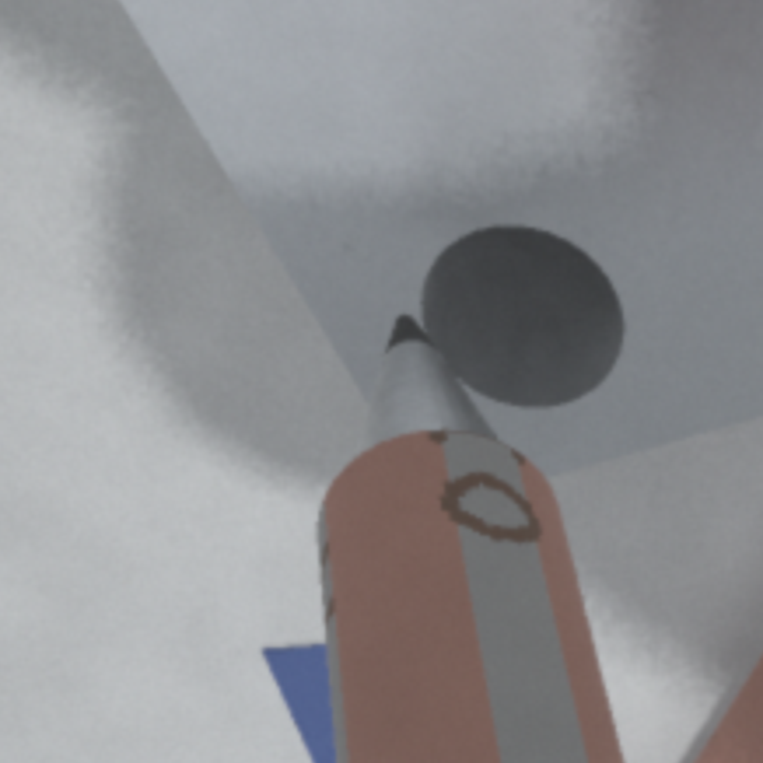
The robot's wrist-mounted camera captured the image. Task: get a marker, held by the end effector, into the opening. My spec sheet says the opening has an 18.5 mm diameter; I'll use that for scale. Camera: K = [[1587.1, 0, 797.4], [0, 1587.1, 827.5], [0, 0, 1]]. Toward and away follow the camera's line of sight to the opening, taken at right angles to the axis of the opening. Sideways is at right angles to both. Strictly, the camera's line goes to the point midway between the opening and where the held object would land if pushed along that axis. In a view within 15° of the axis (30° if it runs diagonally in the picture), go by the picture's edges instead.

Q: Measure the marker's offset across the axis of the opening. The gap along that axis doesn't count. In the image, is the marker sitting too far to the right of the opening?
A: No

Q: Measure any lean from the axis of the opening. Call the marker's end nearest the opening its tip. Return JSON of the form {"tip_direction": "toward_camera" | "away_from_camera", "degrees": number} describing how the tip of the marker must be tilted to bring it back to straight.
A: {"tip_direction": "toward_camera", "degrees": 5}

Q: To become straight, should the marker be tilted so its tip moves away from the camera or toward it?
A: It should be tilted so its tip moves toward the camera.

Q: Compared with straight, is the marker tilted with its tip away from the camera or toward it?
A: It's tilted with its tip away from the camera.

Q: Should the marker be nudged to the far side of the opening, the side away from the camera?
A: Yes

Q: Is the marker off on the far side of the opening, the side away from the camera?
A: No

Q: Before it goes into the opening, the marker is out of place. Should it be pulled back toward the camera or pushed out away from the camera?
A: Pushed out

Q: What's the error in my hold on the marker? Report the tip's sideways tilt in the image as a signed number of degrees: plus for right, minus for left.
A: -13°

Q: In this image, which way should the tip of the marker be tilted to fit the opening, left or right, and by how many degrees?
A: Right, 13 degrees

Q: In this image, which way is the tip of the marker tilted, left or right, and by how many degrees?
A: Left, 13 degrees
